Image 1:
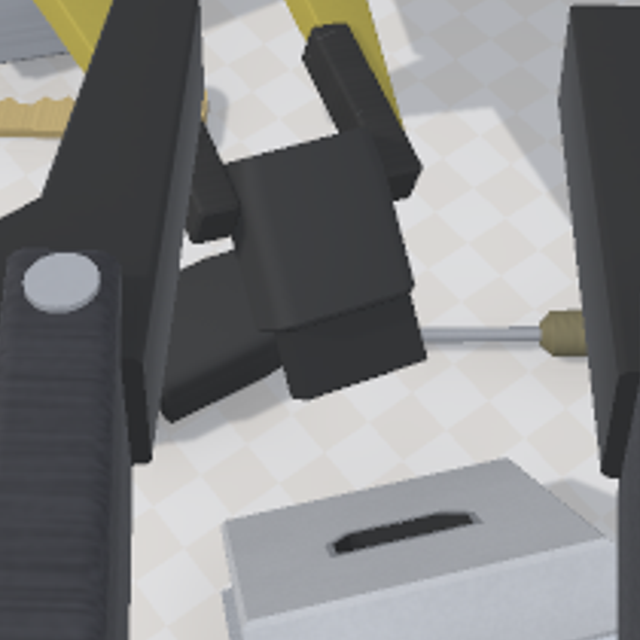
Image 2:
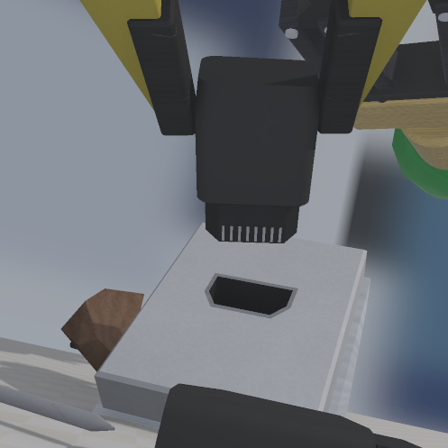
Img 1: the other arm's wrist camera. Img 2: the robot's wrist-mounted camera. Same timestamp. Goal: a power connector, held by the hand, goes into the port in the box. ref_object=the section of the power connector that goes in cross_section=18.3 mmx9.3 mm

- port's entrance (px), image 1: [401, 530]
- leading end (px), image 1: [354, 379]
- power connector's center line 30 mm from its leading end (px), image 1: [297, 163]
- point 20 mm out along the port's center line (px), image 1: [372, 382]
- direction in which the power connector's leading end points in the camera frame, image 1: [0.26, 0.97, -0.02]
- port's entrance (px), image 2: [248, 296]
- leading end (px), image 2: [251, 229]
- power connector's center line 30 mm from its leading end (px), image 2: [258, 85]
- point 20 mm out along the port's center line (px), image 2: [246, 222]
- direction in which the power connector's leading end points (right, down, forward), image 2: [-0.06, 0.76, 0.64]
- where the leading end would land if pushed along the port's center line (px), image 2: [253, 305]
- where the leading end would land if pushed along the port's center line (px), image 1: [383, 529]

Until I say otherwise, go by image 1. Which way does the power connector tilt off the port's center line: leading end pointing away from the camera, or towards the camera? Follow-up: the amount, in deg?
towards, 0.4°

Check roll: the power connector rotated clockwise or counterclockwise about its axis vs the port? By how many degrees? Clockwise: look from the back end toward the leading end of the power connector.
counterclockwise, 17.9°

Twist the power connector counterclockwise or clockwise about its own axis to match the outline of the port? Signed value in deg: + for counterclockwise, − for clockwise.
-17.9

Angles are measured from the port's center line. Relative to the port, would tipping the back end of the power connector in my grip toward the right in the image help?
Yes

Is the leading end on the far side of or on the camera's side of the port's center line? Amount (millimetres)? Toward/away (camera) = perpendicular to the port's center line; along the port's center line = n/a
far side, 2.5 mm

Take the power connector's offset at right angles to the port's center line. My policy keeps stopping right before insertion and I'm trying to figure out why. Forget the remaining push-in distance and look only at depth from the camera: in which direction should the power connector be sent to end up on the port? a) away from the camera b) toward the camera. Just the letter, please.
b

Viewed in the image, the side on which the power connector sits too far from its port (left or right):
Left

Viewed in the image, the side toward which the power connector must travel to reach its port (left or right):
Right

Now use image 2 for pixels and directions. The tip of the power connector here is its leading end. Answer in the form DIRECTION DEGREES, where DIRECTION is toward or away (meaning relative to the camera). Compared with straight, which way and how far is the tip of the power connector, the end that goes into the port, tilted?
away 2.0

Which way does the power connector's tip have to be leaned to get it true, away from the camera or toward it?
Toward
